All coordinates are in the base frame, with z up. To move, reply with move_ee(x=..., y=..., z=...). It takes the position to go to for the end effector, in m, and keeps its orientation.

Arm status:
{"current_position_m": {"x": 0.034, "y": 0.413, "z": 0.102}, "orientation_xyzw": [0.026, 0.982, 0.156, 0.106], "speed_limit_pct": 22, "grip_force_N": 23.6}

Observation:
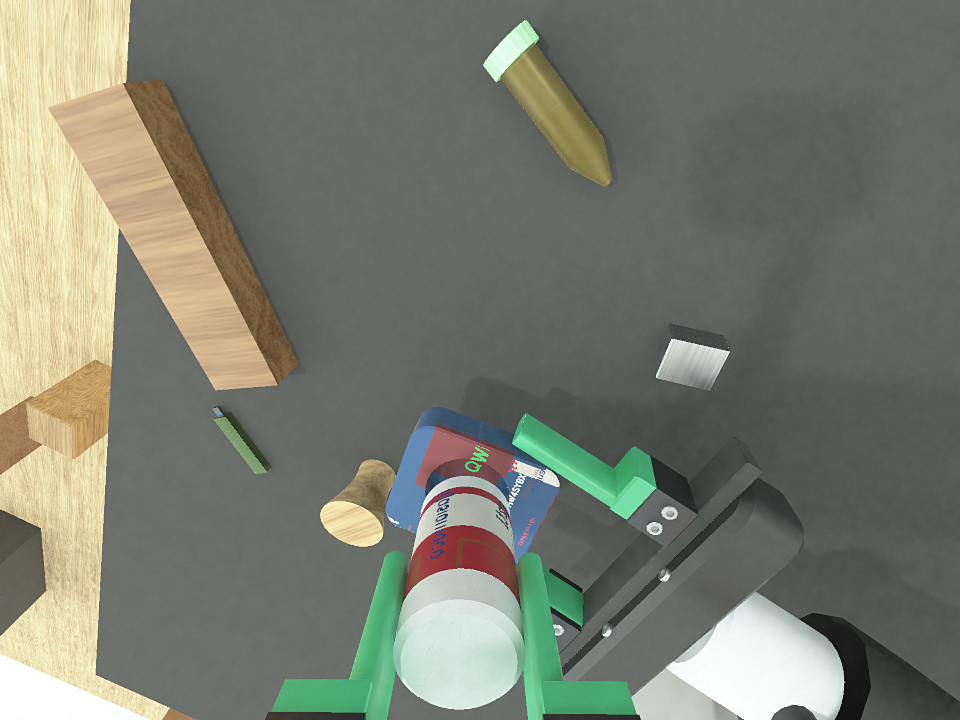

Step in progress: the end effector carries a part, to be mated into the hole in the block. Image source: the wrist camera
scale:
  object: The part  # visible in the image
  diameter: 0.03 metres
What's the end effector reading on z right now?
0.102
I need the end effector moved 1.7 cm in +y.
move_ee(x=0.034, y=0.430, z=0.102)
